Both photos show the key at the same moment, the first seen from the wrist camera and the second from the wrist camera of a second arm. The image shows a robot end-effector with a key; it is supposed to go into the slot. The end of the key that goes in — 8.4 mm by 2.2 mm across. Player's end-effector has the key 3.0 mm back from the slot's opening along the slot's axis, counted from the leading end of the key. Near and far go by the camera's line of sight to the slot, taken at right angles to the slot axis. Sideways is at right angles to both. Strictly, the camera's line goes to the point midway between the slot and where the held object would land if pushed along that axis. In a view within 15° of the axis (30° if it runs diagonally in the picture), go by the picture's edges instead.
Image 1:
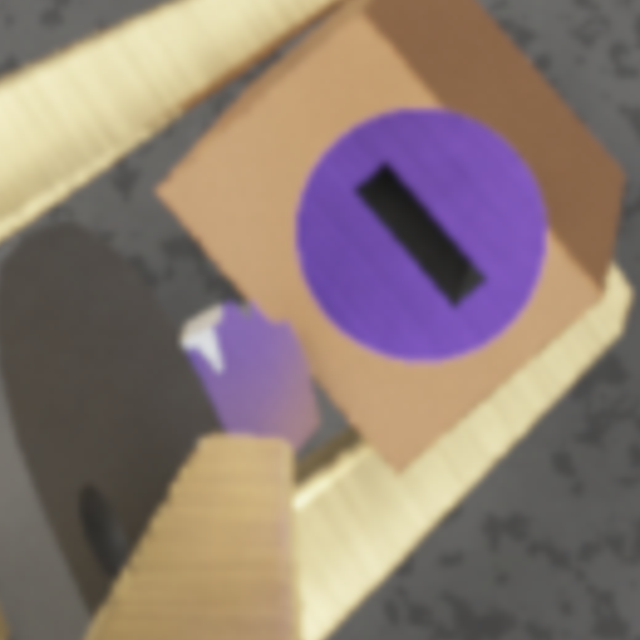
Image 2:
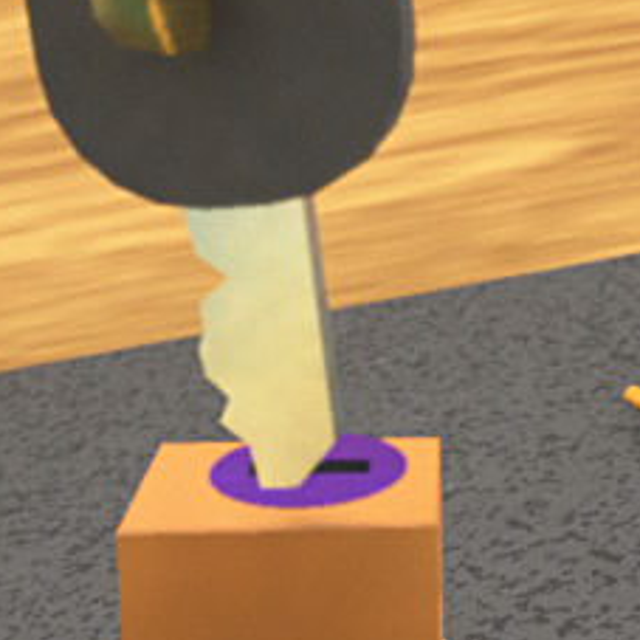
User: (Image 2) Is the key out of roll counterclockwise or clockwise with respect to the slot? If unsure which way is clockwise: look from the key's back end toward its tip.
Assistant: clockwise

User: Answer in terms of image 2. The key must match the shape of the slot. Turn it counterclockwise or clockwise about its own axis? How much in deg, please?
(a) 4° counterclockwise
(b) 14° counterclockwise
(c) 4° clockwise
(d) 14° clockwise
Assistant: b

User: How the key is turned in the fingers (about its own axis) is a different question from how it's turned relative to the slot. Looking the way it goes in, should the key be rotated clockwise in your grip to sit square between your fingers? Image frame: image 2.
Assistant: Yes

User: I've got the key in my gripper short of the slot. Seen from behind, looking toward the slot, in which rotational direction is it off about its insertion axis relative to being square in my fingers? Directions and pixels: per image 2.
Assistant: Counter-clockwise

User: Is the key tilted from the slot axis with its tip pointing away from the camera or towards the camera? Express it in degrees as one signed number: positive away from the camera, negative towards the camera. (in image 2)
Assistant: -1

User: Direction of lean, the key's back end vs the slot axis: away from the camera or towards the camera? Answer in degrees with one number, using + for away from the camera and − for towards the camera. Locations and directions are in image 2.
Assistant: 1

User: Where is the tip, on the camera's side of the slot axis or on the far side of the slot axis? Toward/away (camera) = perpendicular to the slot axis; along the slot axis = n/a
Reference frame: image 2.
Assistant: camera's side

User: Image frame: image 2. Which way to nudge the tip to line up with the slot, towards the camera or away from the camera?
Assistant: away

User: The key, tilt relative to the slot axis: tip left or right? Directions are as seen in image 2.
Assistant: right

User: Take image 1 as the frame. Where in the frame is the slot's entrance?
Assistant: (420, 234)

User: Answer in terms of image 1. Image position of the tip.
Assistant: (280, 349)

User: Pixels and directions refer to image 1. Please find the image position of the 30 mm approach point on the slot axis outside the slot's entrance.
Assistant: (343, 405)

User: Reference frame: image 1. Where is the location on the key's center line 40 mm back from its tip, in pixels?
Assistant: (57, 560)

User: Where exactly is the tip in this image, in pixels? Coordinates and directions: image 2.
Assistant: (285, 480)

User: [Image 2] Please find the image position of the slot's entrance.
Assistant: (309, 468)

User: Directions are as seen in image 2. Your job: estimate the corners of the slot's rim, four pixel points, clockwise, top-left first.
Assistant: (250, 462), (371, 459), (369, 473), (245, 476)

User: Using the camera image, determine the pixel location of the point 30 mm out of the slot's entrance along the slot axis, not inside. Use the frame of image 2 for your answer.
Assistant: (296, 59)

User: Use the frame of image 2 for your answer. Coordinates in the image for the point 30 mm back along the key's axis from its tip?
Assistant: (222, 32)

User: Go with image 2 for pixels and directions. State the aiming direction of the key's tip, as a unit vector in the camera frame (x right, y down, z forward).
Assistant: [0.10, 0.98, 0.18]

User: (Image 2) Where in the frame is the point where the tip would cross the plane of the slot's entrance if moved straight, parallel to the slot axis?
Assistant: (286, 522)

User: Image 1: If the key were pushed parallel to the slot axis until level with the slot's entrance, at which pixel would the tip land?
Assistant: (289, 333)

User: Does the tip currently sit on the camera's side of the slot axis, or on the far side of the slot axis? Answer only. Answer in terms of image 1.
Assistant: far side

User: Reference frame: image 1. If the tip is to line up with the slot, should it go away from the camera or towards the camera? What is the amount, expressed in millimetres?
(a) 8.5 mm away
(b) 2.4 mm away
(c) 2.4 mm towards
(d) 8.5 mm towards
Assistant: d

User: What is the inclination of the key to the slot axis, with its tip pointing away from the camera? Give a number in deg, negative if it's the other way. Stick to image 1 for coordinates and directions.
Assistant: 3

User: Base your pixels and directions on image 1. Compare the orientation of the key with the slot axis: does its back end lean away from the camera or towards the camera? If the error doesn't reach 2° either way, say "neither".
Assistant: towards
